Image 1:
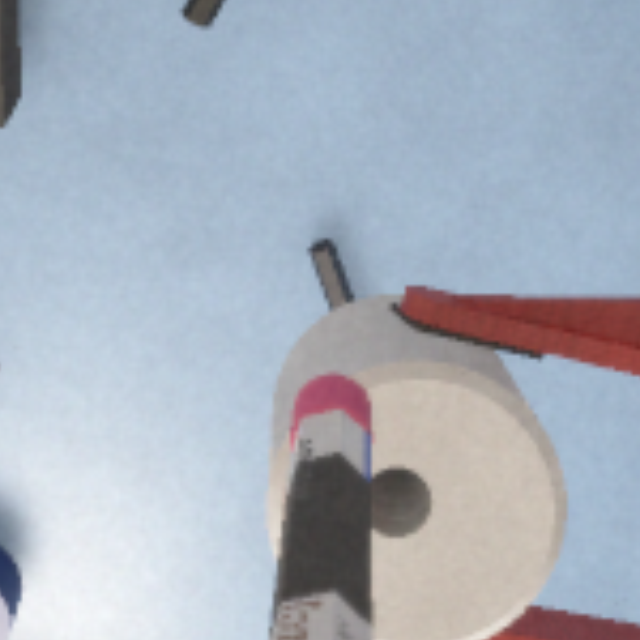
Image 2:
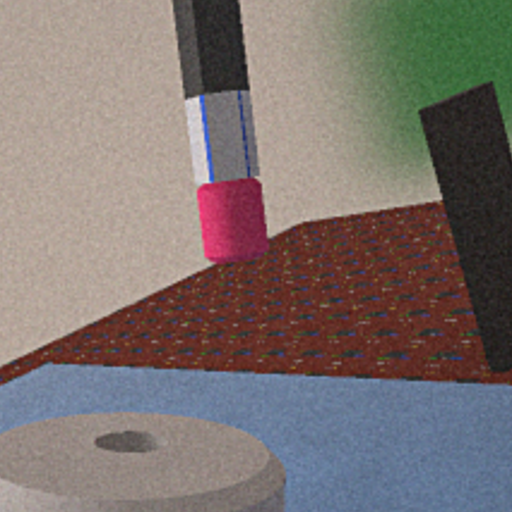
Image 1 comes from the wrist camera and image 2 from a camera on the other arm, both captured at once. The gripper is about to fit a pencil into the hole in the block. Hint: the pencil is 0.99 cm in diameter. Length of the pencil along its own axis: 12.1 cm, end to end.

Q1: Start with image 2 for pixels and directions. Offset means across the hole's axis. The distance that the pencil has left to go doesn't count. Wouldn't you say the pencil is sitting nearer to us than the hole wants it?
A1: No
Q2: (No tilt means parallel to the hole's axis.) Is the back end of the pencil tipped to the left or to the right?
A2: left
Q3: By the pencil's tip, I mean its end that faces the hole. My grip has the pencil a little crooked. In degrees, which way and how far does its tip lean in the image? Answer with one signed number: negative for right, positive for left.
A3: -7.9°
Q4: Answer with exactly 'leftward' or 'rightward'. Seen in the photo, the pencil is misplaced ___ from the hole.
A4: rightward
